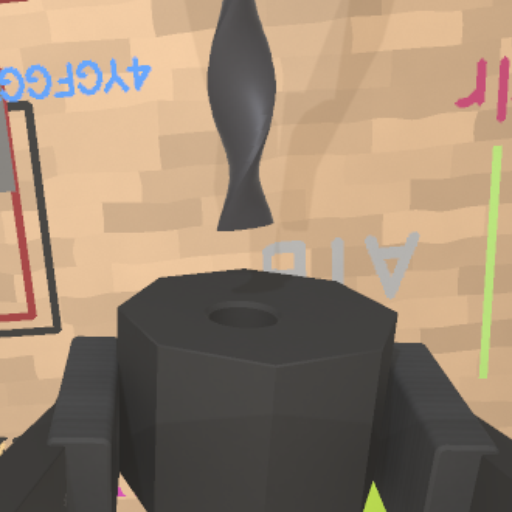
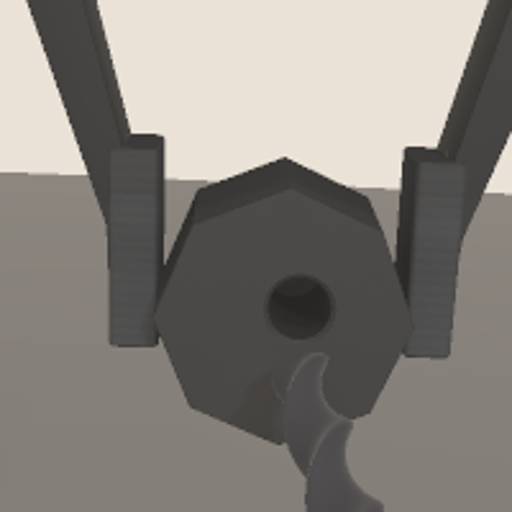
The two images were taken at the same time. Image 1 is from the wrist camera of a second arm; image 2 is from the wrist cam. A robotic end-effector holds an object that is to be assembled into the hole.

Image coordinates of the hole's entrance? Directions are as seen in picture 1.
[243, 313]
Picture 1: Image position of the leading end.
[245, 226]
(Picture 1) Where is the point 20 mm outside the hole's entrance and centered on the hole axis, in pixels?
[251, 180]
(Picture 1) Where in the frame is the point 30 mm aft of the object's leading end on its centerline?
[239, 13]
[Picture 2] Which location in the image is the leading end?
[299, 369]
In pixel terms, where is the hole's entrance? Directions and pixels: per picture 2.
[299, 310]
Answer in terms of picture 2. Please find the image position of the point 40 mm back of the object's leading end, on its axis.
[337, 486]
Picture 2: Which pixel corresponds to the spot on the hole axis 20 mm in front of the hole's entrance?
[305, 348]
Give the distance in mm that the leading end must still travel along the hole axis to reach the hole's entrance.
12 mm
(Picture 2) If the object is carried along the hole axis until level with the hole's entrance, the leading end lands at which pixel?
[296, 346]
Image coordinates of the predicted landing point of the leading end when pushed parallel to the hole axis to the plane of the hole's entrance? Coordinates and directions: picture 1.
[241, 300]
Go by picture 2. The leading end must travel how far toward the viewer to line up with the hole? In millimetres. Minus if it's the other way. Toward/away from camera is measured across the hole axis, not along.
6
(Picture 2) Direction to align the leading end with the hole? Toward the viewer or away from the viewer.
toward
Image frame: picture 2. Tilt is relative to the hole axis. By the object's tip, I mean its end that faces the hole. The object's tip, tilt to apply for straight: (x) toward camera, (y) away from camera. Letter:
y
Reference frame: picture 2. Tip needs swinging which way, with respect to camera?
Away from the camera.
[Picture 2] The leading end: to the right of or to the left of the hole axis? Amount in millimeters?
left, 1 mm
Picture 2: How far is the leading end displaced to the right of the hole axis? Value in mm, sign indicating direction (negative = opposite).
-1
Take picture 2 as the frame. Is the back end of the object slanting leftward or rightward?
It slants rightward.
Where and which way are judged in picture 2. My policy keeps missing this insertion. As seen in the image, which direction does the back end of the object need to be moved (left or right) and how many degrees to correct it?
Left, 4 degrees
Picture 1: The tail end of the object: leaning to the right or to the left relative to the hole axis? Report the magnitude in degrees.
left, 5 degrees
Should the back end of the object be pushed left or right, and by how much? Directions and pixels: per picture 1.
Right, 5°
